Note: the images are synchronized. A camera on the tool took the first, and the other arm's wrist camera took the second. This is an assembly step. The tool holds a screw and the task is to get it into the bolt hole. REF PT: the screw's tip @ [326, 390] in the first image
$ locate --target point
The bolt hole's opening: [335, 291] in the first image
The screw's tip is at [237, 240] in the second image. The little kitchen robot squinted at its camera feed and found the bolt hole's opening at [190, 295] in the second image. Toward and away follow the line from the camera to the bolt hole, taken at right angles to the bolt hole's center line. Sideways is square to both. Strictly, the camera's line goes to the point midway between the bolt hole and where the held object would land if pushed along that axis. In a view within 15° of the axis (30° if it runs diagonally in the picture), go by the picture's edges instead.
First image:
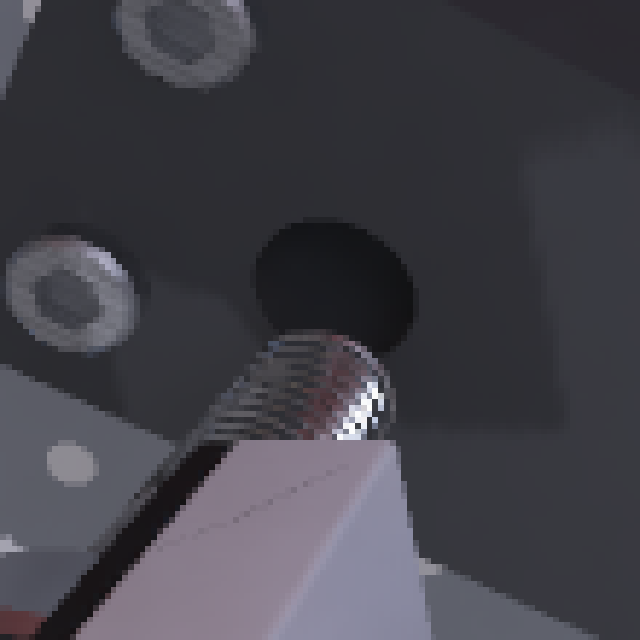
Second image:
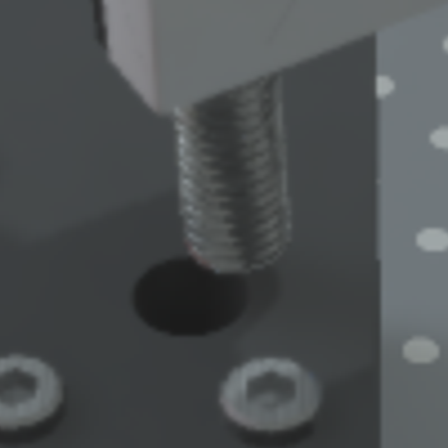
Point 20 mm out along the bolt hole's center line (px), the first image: [136, 547]
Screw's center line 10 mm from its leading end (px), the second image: [226, 102]
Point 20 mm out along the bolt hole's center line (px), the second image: [173, 10]
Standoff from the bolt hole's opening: 2.7 mm
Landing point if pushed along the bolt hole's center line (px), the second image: [239, 276]
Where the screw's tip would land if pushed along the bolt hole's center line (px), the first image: [349, 359]
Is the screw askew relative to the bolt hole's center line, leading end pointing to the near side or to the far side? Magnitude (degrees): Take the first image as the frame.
1° to the far side
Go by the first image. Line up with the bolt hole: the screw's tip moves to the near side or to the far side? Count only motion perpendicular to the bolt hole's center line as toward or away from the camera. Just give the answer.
Near side
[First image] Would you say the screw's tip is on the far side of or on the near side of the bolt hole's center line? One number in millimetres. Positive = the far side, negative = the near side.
+2.4
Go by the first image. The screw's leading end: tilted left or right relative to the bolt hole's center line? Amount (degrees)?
2° right
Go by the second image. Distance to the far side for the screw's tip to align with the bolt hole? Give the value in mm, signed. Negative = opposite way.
-1.4
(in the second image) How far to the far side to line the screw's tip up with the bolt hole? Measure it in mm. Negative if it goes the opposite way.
-1.4
